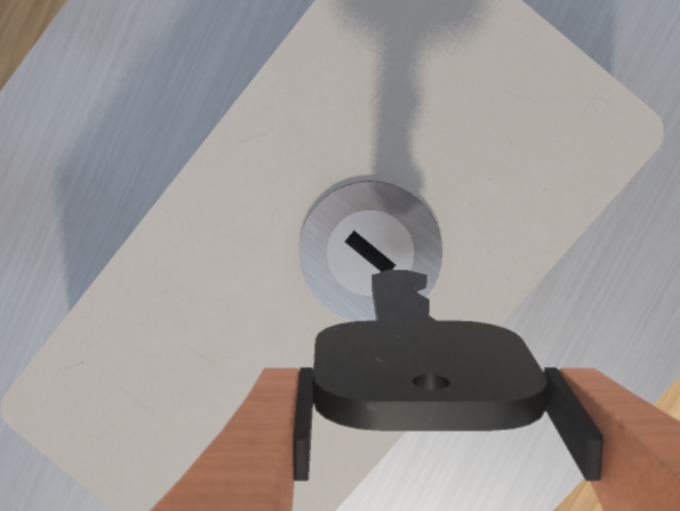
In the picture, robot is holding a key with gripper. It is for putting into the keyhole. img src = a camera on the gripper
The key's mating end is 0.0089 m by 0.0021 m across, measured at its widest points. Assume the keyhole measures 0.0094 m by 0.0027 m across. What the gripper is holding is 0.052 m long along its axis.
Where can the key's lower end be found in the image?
(398, 276)
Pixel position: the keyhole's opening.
(370, 253)
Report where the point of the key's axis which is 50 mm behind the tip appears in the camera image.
(434, 410)
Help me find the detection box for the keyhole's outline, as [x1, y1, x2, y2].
[343, 229, 396, 276]
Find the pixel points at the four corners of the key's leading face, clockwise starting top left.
(389, 269), (406, 269), (406, 282), (389, 282)
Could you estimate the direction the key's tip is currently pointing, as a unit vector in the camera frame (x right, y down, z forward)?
[0.00, -0.19, 0.98]
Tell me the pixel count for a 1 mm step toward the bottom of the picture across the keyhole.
5.8
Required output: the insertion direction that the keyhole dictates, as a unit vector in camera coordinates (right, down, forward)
[0.07, -0.13, 0.99]
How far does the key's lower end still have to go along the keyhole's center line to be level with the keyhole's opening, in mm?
Hard to tell from nearly end-on: roughly 5 to 20 mm. A side view would settle it.
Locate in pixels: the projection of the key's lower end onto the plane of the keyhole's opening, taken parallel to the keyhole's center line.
(397, 264)
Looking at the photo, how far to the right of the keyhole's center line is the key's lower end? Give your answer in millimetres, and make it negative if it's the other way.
5
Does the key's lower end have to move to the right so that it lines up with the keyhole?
no
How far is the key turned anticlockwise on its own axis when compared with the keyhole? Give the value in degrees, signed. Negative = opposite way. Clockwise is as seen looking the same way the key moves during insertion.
39
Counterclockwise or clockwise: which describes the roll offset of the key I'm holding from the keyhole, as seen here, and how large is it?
Counterclockwise, 39°.
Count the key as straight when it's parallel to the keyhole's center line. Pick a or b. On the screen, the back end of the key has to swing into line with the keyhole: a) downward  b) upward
b
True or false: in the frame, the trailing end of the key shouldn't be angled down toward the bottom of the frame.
True
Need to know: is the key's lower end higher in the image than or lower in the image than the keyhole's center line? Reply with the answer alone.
lower
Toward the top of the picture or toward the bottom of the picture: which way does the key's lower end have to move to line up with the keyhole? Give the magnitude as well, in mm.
up, 2 mm
